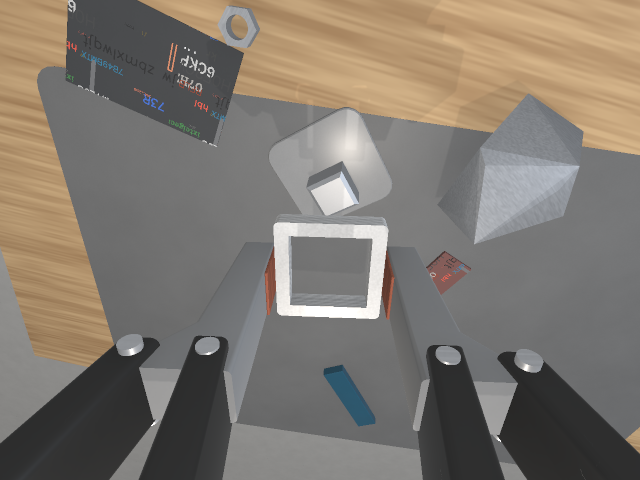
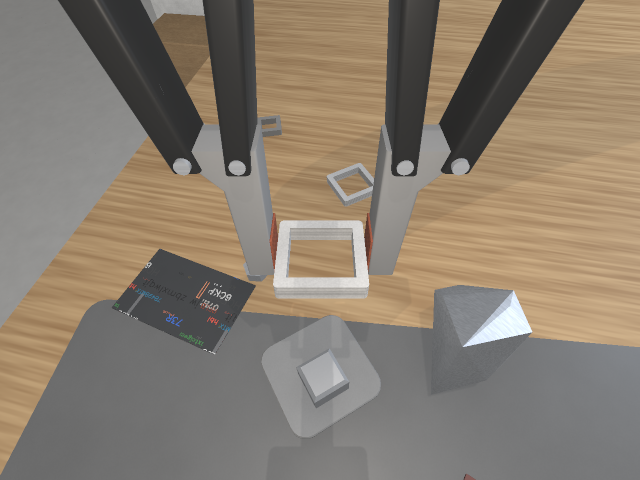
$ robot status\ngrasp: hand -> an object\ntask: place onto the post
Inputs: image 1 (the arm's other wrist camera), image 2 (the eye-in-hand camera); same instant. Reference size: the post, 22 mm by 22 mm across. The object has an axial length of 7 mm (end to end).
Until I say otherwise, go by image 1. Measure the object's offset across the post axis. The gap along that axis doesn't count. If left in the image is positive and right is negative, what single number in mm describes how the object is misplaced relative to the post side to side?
-1.7 mm
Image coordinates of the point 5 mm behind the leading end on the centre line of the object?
(329, 270)
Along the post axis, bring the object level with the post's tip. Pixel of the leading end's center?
(339, 164)
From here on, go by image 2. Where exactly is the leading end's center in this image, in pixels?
(321, 263)
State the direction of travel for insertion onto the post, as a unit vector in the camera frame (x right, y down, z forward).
[0.04, 0.57, 0.82]
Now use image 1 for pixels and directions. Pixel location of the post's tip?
(332, 197)
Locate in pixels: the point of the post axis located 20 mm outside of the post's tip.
(330, 215)
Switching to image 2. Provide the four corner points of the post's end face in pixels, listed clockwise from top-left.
(300, 367), (328, 351), (344, 379), (315, 396)
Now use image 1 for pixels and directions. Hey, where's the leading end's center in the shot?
(329, 262)
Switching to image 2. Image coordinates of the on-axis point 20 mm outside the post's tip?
(320, 362)
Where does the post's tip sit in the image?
(322, 373)
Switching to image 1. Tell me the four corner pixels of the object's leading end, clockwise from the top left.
(276, 213), (386, 216), (376, 306), (280, 303)
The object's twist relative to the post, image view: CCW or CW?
CW
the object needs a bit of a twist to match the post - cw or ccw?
ccw
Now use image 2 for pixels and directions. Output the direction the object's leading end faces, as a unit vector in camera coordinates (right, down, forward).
[0.00, 0.68, 0.73]
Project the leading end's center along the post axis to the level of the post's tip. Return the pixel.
(327, 339)
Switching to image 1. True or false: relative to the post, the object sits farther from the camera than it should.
False
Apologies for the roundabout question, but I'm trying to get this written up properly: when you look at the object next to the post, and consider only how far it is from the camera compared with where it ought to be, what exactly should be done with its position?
Move it farther from the camera
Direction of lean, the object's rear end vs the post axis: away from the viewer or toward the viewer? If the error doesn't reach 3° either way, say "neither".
Toward
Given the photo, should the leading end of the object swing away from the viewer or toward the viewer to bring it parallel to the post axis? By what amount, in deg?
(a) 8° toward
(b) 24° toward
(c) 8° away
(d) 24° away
a
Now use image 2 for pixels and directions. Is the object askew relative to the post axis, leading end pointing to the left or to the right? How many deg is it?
Left, 3°
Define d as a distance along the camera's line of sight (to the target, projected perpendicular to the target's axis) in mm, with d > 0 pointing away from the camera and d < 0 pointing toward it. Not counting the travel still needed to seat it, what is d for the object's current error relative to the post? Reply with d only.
18.8
